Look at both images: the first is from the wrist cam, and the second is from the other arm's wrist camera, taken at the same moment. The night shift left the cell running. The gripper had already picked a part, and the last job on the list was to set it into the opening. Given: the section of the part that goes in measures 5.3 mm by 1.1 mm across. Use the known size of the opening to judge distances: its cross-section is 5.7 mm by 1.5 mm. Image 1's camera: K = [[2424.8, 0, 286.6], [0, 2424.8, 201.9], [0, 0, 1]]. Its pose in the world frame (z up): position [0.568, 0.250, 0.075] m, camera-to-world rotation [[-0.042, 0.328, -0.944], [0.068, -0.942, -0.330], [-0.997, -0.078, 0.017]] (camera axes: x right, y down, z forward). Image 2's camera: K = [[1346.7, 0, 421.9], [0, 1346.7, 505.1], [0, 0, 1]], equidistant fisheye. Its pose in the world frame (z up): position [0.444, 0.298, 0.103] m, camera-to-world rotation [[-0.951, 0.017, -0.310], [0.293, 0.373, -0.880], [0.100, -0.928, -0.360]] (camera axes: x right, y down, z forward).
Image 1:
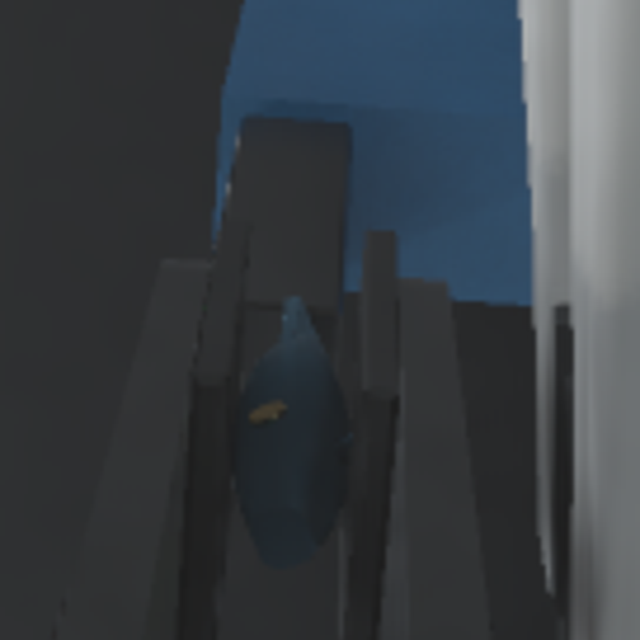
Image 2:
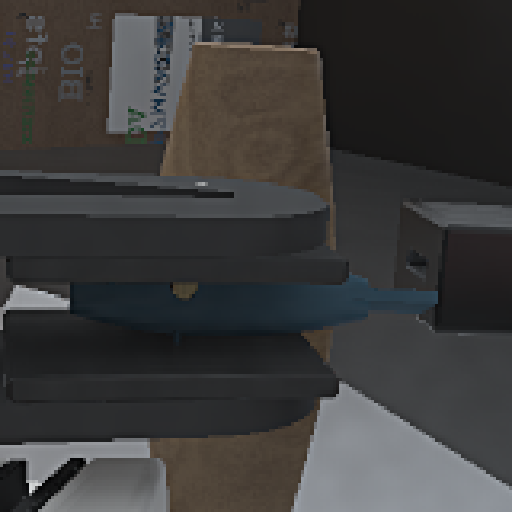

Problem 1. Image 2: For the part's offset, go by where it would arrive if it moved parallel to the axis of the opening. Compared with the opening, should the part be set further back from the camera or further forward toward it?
Further back

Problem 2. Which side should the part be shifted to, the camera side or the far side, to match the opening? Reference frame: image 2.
The far side, 5 mm.

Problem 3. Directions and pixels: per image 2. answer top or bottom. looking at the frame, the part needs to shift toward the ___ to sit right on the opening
top

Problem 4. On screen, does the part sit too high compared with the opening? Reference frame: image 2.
No

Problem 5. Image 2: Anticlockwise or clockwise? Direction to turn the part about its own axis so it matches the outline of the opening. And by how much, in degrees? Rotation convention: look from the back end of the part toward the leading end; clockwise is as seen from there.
25° clockwise

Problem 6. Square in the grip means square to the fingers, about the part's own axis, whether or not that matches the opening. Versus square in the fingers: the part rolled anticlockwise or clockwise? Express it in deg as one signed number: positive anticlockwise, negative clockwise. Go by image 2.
25
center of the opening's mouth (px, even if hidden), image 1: (266, 397)
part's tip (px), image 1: (305, 328)
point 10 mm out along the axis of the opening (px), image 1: (259, 455)
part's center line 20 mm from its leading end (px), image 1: (292, 446)
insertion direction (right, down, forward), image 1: [0.04, -0.33, 0.94]
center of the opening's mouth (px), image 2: (416, 263)
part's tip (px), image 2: (430, 302)
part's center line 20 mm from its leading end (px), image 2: (214, 295)
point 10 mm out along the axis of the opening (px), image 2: (314, 260)
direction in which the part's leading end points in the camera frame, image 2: [0.95, -0.01, 0.31]
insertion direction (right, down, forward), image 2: [0.95, -0.02, 0.31]
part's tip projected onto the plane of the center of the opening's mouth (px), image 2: (431, 302)
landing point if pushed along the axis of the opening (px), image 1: (305, 327)
